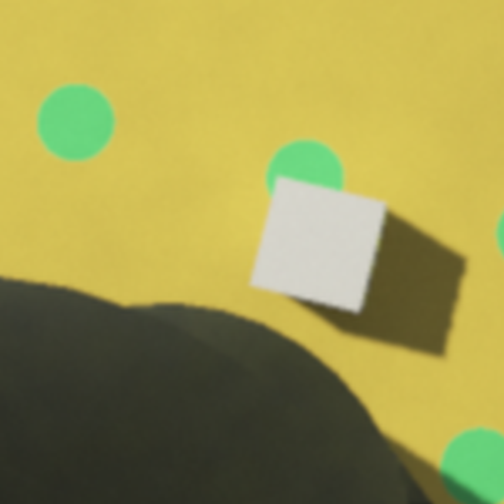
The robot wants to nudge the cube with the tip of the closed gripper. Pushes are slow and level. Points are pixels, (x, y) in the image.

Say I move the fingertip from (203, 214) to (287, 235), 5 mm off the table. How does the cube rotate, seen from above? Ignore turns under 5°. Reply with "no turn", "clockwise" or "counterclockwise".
no turn
